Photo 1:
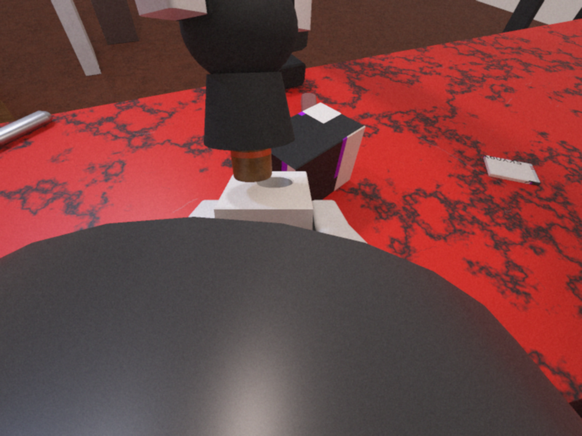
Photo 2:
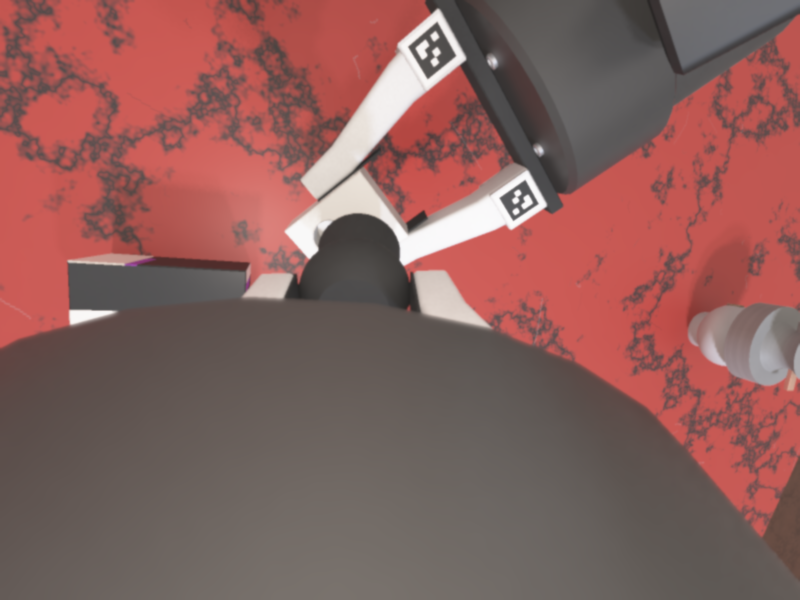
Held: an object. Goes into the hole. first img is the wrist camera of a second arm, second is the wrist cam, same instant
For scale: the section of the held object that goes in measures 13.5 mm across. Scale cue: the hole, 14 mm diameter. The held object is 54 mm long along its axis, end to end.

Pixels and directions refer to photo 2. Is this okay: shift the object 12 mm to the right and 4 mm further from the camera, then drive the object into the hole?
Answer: No. That move goes the wrong way. Move the object 12 mm to the left and 4 mm further from the camera. Then guide it straight in.

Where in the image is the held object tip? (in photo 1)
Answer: (253, 176)

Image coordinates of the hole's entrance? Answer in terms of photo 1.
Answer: (274, 181)

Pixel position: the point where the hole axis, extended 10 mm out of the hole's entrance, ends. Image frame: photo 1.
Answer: (274, 155)

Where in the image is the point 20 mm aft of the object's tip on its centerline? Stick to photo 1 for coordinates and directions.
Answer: (247, 115)

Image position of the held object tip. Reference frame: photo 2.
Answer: (360, 241)

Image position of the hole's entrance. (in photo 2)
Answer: (330, 238)

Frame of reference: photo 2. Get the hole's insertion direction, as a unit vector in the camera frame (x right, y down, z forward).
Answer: [-0.02, -0.47, 0.88]

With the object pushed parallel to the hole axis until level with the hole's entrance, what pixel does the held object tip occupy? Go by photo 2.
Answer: (361, 237)

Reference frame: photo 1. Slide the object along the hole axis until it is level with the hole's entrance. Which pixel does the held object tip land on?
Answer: (253, 190)
